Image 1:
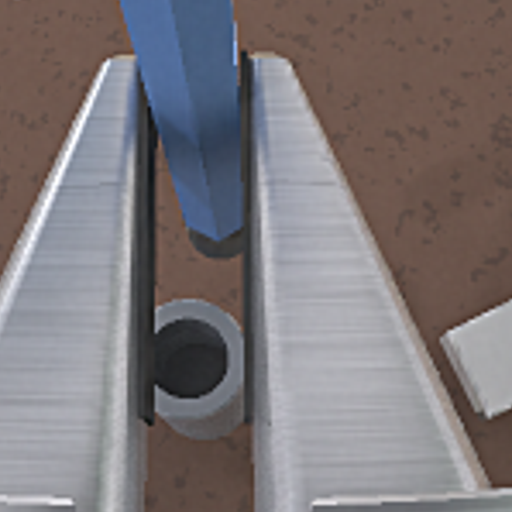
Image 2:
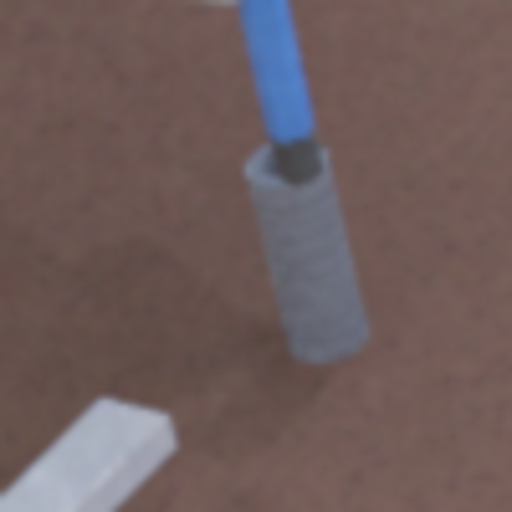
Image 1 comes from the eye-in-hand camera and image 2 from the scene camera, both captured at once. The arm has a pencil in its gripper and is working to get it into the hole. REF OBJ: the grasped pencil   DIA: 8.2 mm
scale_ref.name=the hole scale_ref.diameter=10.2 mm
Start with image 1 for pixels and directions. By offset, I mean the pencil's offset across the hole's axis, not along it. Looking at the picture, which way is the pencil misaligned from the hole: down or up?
Up
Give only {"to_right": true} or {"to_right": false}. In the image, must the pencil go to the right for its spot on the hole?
{"to_right": false}
